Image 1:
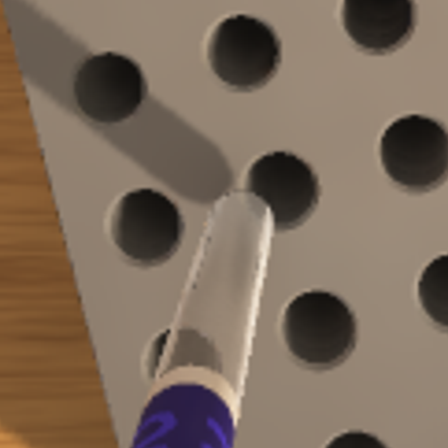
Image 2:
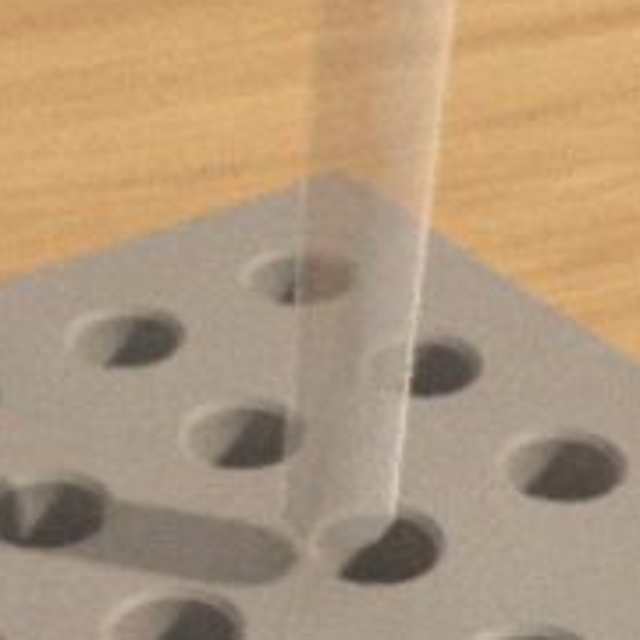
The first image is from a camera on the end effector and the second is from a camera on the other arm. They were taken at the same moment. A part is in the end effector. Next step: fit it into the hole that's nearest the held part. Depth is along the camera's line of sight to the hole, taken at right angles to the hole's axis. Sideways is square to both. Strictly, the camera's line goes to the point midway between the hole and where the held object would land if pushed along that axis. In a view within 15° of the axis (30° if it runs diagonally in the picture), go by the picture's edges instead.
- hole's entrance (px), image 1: (278, 189)
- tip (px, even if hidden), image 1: (241, 220)
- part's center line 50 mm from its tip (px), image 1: (191, 412)
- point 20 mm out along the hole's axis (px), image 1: (260, 237)
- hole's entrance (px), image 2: (376, 542)
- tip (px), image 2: (336, 518)
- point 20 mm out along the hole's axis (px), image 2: (382, 332)
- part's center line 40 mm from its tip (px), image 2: (380, 37)
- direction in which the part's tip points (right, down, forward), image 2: [-0.07, 0.70, 0.72]
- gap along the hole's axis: 5.5 mm
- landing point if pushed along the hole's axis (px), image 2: (336, 572)
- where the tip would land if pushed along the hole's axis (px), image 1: (246, 208)
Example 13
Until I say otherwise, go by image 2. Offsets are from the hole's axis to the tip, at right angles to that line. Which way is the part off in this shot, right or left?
It's off to the left.
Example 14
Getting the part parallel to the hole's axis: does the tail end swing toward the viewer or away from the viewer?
away
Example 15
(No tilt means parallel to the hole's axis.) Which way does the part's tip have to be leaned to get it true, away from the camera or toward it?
Toward
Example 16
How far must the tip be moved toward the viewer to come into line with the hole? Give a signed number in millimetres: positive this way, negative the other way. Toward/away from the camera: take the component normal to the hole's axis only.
-4.2
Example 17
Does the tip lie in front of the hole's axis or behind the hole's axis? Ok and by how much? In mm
in front, 4.2 mm
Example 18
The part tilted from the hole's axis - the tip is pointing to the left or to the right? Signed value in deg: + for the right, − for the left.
-3.7
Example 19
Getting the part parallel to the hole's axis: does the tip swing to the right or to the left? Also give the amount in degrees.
right, 3.7°
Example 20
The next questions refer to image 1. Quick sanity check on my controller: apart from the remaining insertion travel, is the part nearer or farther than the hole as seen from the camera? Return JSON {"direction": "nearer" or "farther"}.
{"direction": "farther"}
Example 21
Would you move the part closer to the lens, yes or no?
Yes
